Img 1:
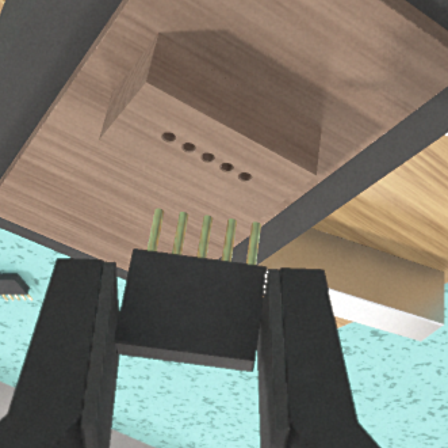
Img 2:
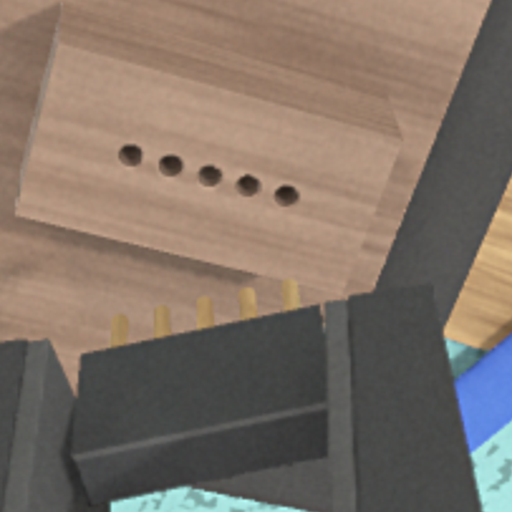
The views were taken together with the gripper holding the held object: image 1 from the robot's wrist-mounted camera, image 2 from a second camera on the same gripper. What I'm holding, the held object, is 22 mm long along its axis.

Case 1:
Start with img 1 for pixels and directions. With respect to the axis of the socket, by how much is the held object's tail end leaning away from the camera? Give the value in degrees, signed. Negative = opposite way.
2
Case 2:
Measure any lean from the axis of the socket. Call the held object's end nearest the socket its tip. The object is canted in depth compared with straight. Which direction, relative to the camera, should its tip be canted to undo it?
Away from the camera
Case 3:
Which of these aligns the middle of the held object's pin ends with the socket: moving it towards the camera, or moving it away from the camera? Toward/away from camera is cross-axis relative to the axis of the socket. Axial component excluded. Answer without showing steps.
away
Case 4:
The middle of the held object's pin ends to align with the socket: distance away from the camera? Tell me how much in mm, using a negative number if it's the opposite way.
4.2
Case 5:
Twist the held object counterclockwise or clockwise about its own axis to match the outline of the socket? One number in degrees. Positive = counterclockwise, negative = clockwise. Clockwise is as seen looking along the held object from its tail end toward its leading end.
-30
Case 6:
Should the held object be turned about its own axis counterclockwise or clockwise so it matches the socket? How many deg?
clockwise, 30°
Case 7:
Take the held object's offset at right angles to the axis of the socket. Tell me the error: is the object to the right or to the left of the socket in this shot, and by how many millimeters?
To the right, 1.6 millimeters
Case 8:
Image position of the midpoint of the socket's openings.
x=208, y=158
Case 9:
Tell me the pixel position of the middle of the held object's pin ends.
x=208, y=217
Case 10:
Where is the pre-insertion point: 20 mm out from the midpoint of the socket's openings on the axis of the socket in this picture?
x=187, y=266
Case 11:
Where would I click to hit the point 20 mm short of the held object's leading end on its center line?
x=186, y=344
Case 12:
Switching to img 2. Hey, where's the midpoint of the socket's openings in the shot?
x=209, y=177
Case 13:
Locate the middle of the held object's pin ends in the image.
x=204, y=303
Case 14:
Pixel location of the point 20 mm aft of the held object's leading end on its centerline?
x=210, y=441
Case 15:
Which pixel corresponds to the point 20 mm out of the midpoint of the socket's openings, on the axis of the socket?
x=221, y=294
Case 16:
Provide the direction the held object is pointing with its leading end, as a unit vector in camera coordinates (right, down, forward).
[-0.11, -0.53, 0.84]
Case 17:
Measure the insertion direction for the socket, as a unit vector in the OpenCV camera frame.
[-0.13, -0.56, 0.82]
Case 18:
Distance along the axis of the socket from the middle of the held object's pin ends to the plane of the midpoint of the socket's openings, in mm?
14.0 mm
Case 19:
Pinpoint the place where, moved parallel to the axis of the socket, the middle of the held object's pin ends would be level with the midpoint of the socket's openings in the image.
x=198, y=222
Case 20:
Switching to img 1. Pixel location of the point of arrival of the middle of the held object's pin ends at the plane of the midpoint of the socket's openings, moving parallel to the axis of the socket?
x=221, y=142
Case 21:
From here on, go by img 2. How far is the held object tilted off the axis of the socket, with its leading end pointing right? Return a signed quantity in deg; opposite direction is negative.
1
